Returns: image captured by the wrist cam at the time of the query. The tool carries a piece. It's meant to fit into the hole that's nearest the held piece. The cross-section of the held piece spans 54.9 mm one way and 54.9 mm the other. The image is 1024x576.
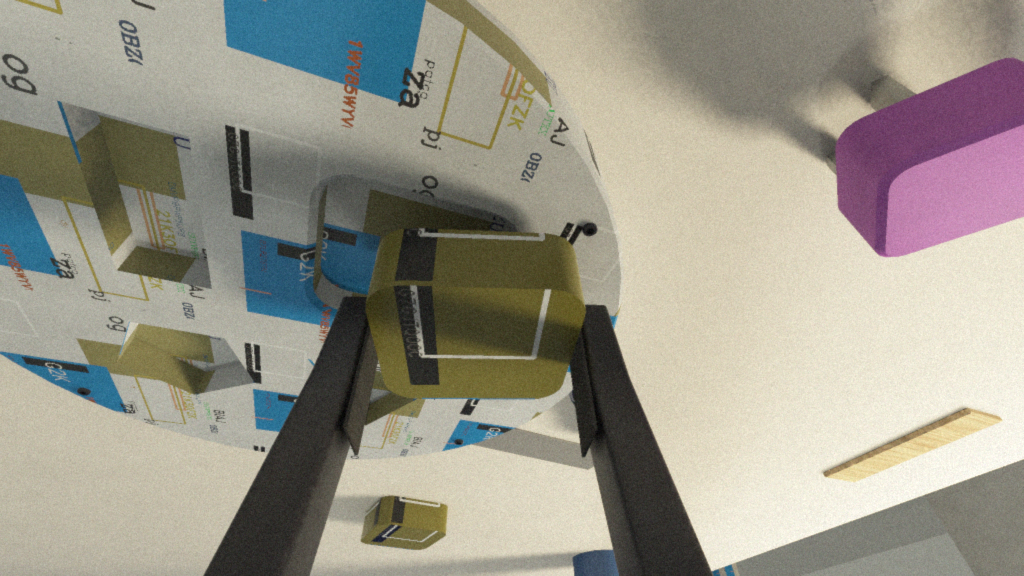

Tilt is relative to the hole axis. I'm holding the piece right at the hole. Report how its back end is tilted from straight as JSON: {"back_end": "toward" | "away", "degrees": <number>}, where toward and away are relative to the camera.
{"back_end": "away", "degrees": 2.4}
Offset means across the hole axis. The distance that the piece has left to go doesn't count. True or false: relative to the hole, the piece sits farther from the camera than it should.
True
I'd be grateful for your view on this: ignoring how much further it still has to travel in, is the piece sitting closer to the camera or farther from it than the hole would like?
farther
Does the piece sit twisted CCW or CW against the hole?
It sits twisted 15.6° CCW.
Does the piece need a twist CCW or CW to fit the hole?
It needs a 15.6° twist CW.
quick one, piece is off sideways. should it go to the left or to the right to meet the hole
to the left
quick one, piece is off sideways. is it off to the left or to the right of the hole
to the right
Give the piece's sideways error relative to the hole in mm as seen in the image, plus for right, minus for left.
+22 mm
